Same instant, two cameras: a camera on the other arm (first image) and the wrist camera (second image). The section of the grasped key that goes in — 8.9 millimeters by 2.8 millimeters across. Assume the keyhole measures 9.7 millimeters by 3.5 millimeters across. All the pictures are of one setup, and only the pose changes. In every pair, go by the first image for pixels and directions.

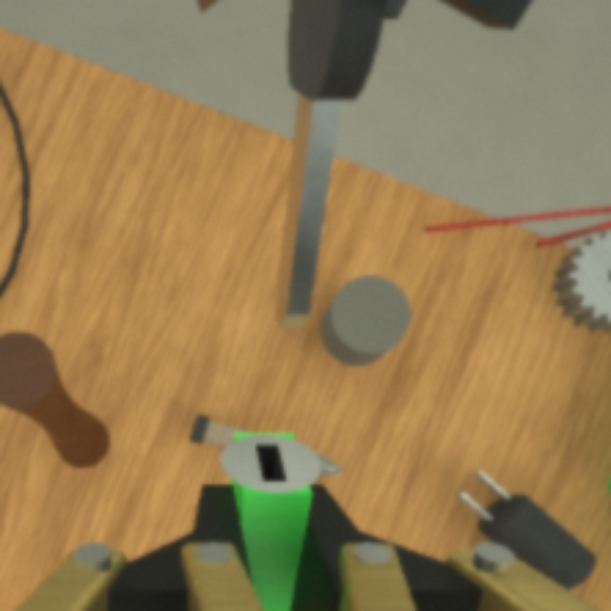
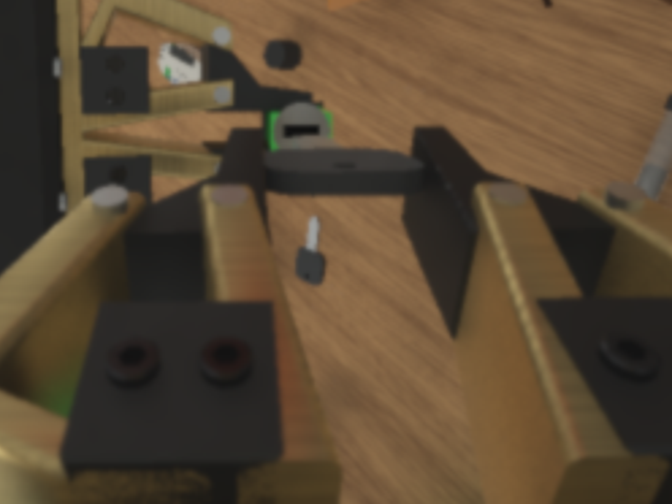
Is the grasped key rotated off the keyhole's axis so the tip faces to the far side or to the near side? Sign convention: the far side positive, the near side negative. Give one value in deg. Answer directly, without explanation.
0
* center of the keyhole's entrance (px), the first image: (270, 462)
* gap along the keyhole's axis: 22 mm

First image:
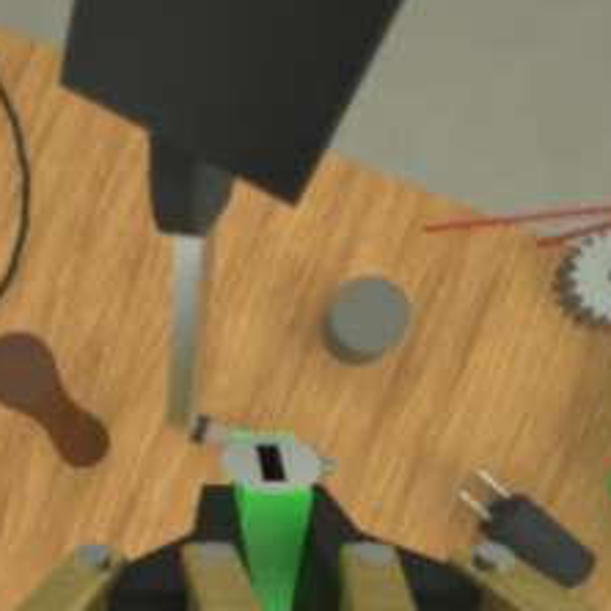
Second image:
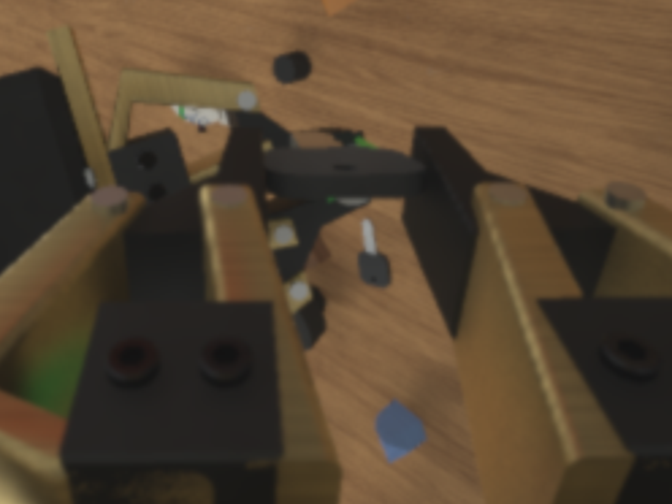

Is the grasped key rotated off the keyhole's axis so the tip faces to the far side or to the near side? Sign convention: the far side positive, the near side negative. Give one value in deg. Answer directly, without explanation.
0
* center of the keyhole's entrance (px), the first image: (270, 462)
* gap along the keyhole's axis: 12 mm

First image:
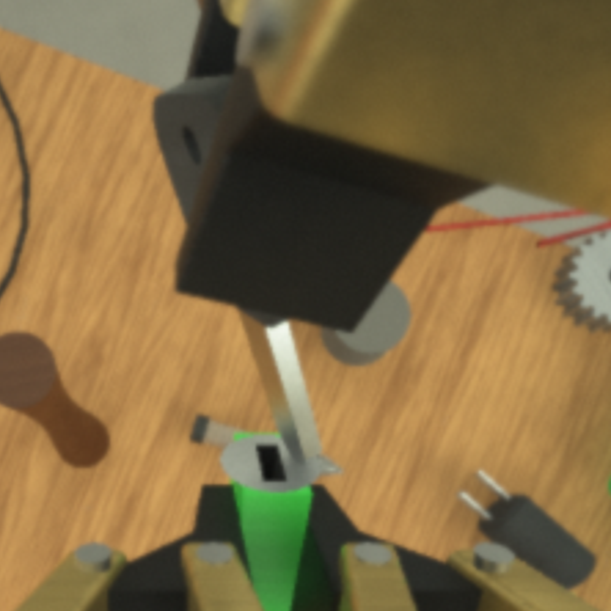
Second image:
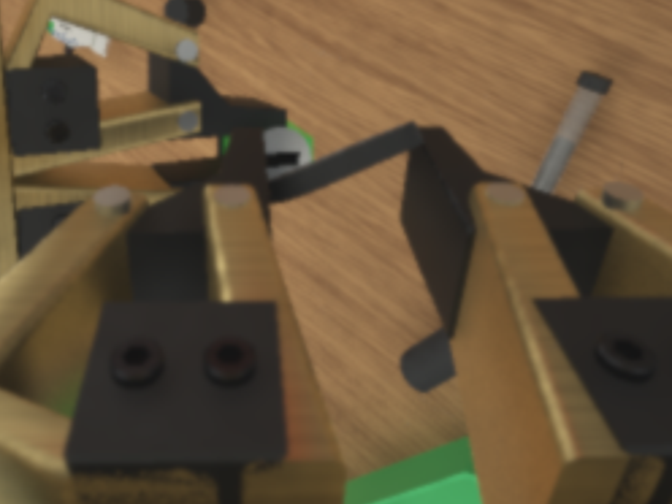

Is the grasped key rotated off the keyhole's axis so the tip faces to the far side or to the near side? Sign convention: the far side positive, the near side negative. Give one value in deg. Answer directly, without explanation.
6
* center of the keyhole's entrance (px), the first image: (270, 462)
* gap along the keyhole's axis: 1 mm

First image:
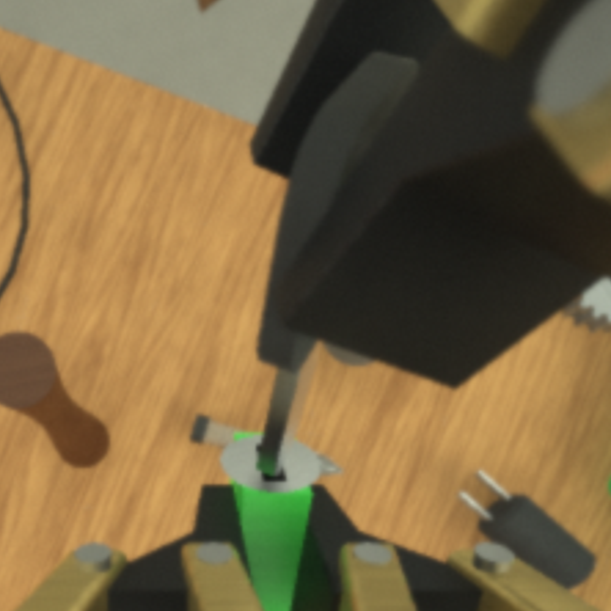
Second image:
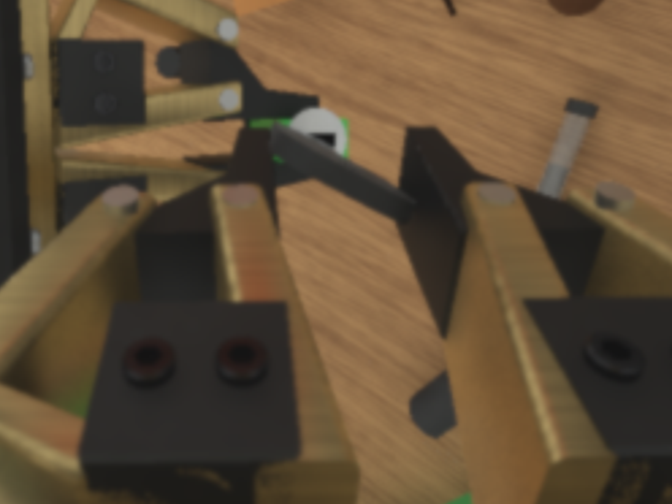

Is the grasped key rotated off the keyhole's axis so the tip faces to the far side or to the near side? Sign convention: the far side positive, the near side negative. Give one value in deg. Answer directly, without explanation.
15
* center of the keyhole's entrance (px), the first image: (270, 462)
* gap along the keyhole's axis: 1 mm

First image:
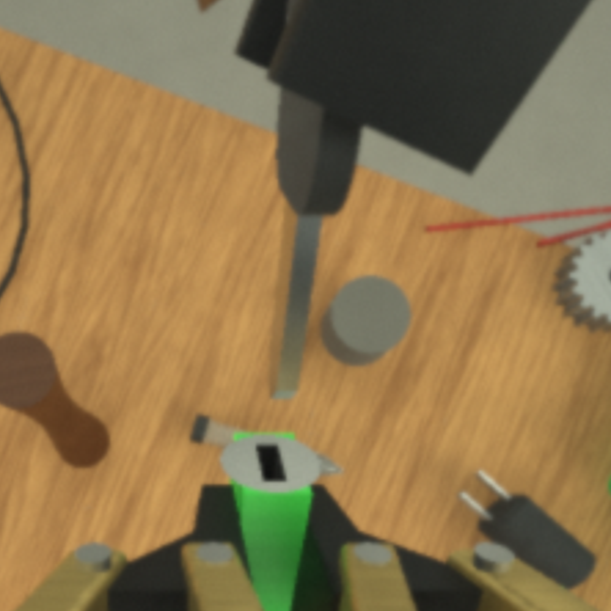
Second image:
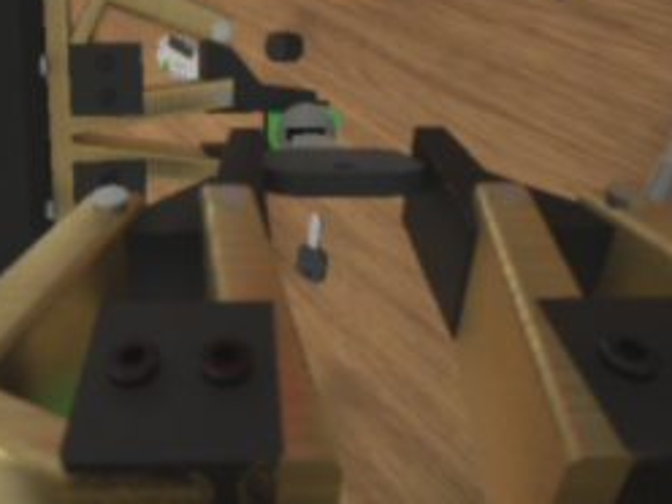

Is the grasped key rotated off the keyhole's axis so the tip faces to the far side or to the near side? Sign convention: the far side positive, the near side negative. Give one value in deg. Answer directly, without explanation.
0
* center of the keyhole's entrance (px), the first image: (270, 462)
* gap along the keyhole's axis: 11 mm

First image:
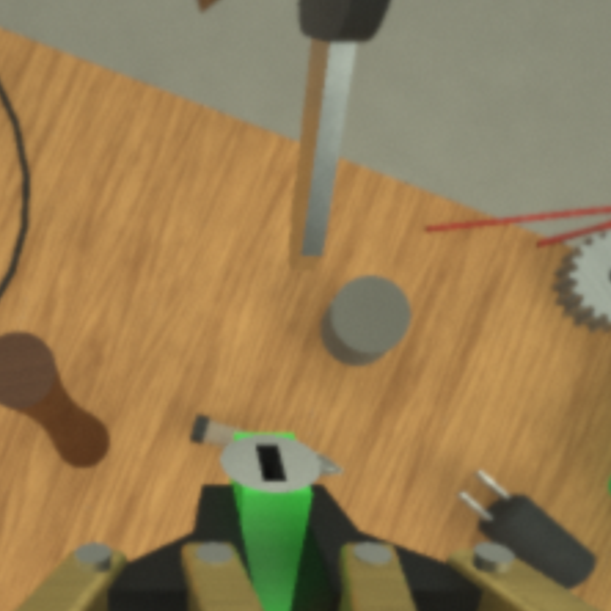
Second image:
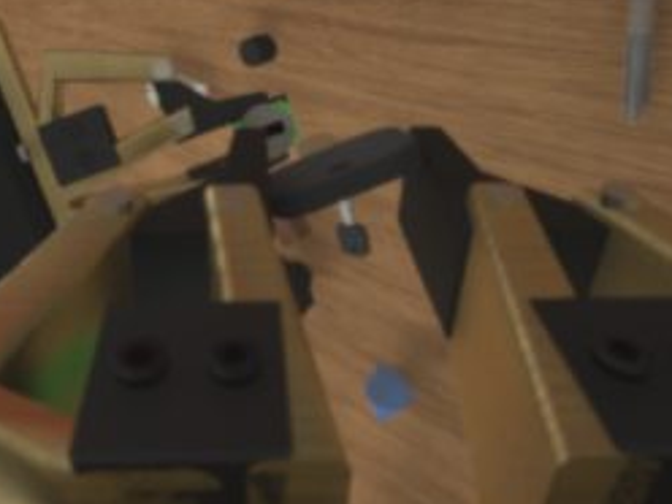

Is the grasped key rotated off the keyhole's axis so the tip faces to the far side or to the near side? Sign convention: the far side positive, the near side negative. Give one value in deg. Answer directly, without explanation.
1
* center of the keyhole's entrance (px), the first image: (270, 462)
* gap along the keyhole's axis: 26 mm
